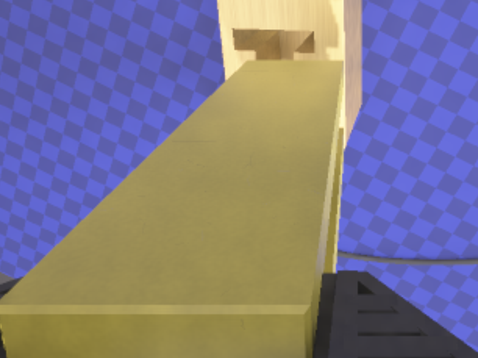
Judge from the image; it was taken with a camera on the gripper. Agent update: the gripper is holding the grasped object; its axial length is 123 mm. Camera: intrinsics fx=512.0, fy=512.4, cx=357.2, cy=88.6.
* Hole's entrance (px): (275, 69)
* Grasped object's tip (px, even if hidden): (296, 105)
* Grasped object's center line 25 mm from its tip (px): (287, 130)
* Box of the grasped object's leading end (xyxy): [250, 61, 342, 148]
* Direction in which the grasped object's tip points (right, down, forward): [0.00, -0.26, 0.97]
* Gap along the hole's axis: 27.3 mm
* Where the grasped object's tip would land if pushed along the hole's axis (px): (315, 78)
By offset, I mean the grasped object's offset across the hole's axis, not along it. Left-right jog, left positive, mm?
15.8 mm
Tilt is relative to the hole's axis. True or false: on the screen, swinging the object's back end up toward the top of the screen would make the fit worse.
True
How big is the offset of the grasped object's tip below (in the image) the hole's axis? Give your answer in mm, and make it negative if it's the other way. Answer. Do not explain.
2.7
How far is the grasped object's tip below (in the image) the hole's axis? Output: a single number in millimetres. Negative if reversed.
2.7
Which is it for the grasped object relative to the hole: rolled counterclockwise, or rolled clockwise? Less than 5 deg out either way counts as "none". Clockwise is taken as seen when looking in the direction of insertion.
none
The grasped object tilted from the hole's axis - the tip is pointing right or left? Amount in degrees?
9 deg left
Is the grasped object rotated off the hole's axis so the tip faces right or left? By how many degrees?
9 deg left
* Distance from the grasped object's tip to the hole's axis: 16.1 mm
